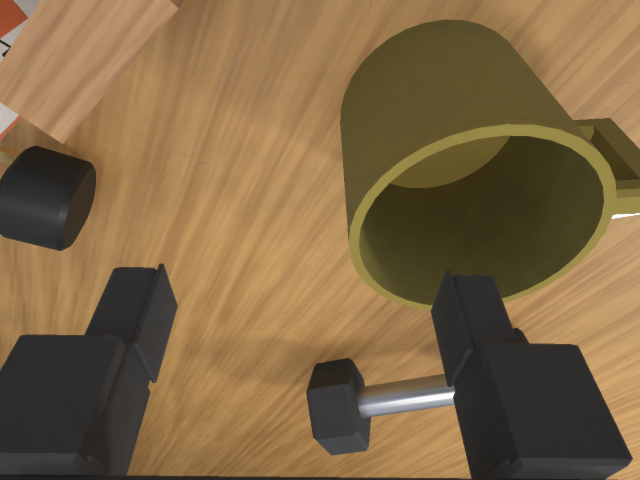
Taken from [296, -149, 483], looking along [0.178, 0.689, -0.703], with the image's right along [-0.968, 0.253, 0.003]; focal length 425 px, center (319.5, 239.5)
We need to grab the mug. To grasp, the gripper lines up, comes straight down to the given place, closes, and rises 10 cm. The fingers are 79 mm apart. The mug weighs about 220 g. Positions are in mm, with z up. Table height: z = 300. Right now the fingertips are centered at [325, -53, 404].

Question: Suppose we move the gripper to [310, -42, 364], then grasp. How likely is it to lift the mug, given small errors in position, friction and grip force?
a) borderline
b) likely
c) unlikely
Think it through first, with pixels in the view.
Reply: Open fingertips: [249, 211] and [459, 217]
Their height above the table: 64 mm
Way in: clear.
The fingers overlap it by 17 mm from their tips.
Width at the pads: 6 mm
Once gripped, the pads press on it about 5° from head-on.
Weight: about 220 g
Center of mass: [459, 156], 47 mm horizontally from the middle of where it's gripped
The pads can hold that.
Answer: b

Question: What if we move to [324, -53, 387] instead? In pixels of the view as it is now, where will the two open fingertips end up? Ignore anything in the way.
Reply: [187, 243] and [431, 249]

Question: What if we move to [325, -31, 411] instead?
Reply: [200, 343] and [445, 347]
